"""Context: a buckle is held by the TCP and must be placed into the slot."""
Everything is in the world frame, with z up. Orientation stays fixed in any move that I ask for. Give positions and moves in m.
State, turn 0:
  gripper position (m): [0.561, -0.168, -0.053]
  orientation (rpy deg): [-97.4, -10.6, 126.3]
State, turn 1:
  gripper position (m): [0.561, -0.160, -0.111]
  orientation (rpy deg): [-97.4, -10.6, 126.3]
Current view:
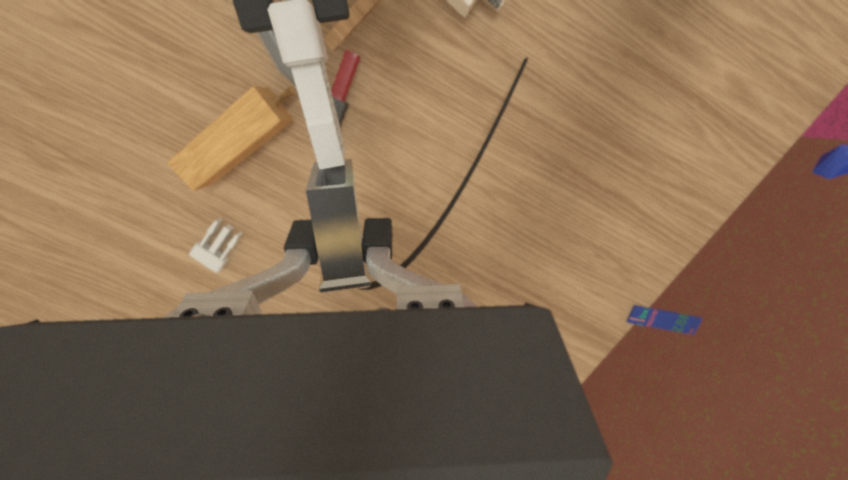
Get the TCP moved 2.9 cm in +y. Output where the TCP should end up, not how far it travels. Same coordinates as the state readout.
[0.561, -0.131, -0.111]
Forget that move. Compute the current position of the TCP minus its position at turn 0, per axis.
[0.000, 0.008, -0.058]
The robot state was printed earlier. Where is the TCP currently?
[0.561, -0.160, -0.111]
